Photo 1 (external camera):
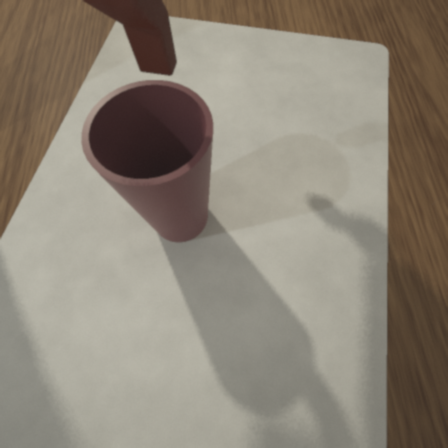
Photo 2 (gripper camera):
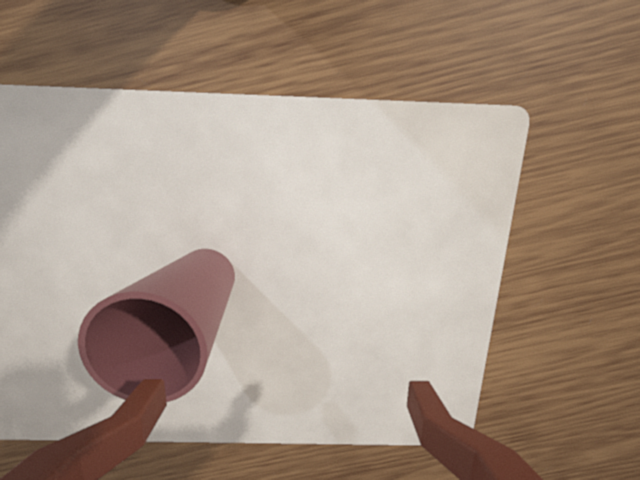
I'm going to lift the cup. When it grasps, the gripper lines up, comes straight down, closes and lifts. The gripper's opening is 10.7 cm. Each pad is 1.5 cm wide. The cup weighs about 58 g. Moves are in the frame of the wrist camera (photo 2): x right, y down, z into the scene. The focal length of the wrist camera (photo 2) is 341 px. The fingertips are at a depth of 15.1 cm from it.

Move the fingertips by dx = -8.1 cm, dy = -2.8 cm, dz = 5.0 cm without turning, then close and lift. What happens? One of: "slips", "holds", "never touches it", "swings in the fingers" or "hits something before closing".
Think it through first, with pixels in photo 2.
Open fingertips: (65, 307) and (248, 309)
Their height above the table: 7.1 cm
Way in: clear.
The fingers overlap it by 3.4 cm from their tips.
Width at the pads: 5.9 cm
Once gripped, the pads press on it about 5° from head-on.
Weight: about 58 g
Center of mass: (183, 303), 0.6 cm horizontally from the middle of where it's gripped
The pads can hold that.
Answer: holds
